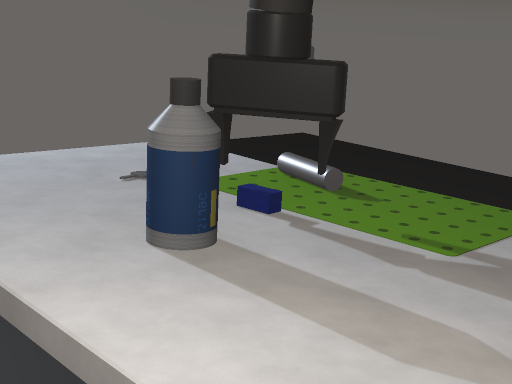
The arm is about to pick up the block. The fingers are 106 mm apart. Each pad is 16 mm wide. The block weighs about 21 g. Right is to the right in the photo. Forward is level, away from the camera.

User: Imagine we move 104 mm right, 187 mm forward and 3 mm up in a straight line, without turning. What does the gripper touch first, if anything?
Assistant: Nothing
